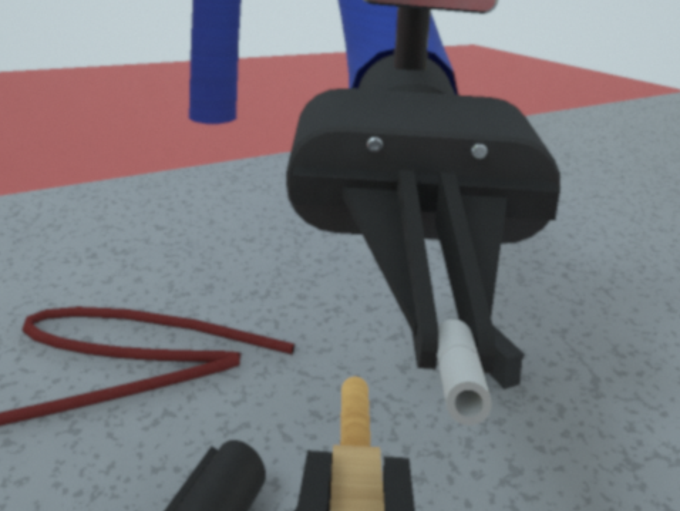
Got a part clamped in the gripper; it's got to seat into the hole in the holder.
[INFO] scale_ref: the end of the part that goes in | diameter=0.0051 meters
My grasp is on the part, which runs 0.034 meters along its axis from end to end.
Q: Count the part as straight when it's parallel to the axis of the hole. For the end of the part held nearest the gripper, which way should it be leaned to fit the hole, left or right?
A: left
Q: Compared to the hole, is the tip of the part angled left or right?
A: Left.
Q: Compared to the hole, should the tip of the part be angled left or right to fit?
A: Right.
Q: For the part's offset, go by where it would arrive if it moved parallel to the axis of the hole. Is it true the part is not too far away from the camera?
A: Yes
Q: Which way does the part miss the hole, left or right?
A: left
